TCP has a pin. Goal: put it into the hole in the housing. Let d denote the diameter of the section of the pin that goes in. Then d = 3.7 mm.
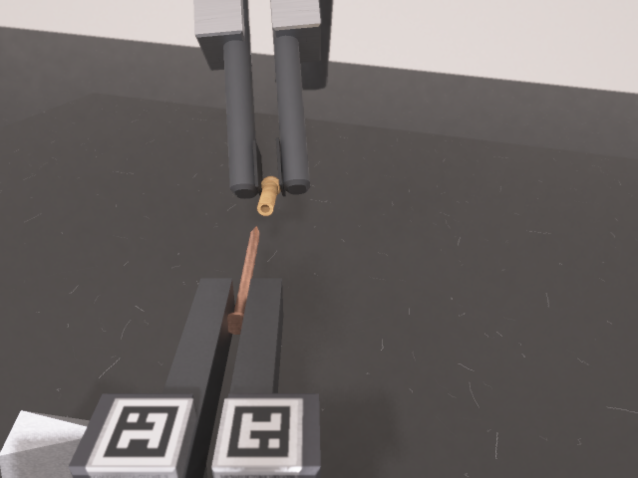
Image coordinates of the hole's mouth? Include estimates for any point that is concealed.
(265, 208)

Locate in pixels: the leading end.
(256, 226)

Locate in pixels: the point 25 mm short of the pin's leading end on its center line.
(249, 261)

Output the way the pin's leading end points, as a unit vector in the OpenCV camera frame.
[0.00, -0.51, 0.86]

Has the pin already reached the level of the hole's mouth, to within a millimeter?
no

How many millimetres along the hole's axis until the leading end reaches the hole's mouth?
10.4 mm

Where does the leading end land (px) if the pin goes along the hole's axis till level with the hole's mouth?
(259, 215)

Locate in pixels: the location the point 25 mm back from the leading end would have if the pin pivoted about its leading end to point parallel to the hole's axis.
(247, 260)

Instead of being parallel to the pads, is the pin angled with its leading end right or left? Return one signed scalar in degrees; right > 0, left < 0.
0

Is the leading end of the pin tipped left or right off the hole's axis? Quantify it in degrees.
left, 3°

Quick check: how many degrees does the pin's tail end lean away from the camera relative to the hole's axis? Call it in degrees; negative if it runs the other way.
0

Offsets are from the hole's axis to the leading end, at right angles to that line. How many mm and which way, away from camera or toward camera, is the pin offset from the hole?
3.7 mm away from the camera.
